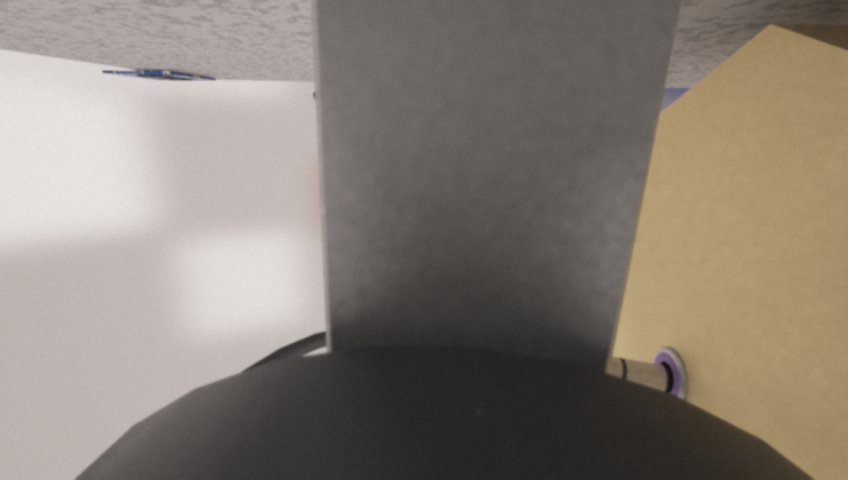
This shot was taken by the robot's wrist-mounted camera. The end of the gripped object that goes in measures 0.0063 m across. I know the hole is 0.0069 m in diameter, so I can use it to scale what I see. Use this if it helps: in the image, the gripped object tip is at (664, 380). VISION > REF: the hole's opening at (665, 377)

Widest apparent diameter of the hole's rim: 33 px
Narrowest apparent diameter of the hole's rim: 16 px
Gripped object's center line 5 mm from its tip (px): (640, 375)
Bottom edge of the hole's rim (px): (667, 393)
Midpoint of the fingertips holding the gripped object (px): (454, 328)
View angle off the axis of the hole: 63.1°
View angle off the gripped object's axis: 65.7°
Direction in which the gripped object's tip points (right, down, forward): [0.98, 0.14, -0.15]
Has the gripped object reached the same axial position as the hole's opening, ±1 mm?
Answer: Yes
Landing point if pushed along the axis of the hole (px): (666, 380)
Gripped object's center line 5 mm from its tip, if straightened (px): (641, 378)
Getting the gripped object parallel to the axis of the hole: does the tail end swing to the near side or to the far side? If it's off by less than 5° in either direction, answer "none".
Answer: none
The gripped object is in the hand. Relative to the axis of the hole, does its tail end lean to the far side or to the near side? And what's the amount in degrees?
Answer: Far side, 2.3°
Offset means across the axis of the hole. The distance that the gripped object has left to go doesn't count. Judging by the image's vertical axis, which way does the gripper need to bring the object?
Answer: Up
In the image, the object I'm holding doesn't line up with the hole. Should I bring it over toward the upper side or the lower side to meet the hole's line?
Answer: upper
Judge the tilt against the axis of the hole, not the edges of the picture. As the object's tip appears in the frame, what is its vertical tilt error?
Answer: Tip tilted down
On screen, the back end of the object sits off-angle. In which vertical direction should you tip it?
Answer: Down
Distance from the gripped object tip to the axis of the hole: 0.7 mm
